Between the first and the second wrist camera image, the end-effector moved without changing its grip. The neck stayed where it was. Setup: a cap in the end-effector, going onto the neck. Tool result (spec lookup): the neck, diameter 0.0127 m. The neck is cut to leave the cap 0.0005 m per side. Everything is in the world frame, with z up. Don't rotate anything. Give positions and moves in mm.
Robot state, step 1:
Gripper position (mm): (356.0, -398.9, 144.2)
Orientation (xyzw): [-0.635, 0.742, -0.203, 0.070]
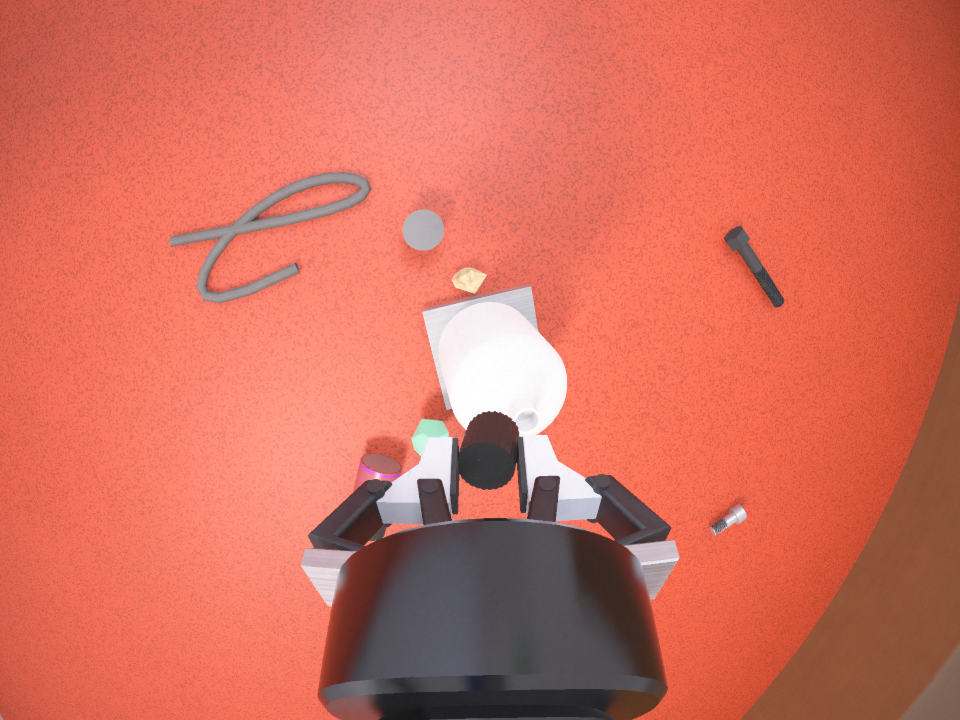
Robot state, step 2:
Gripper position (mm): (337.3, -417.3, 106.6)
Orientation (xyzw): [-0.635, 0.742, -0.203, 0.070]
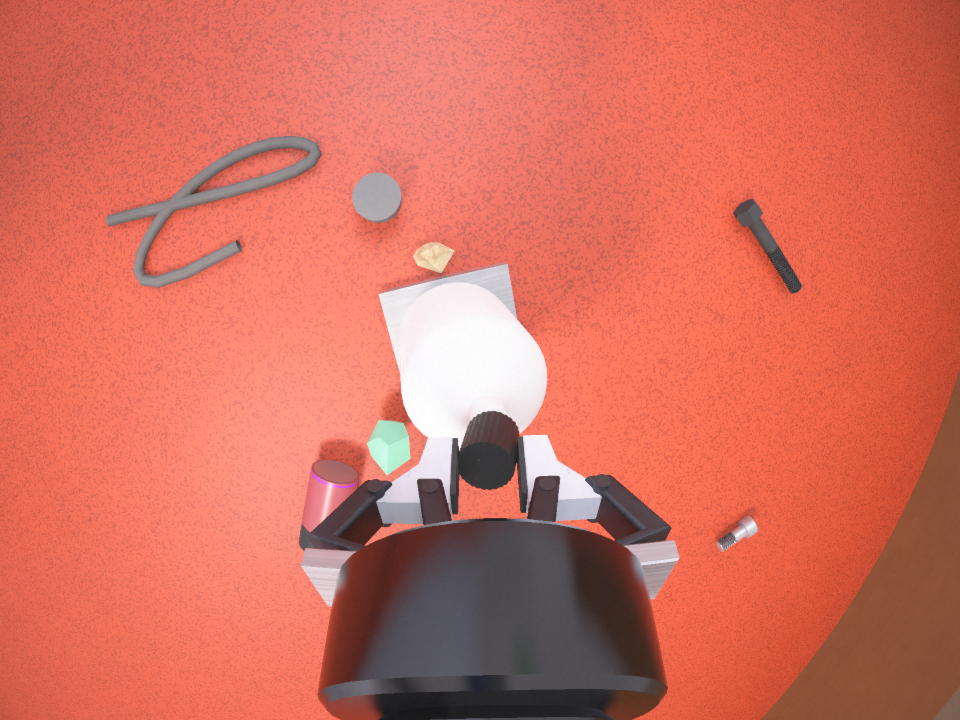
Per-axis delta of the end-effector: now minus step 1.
(-18.7, -18.4, -37.6)
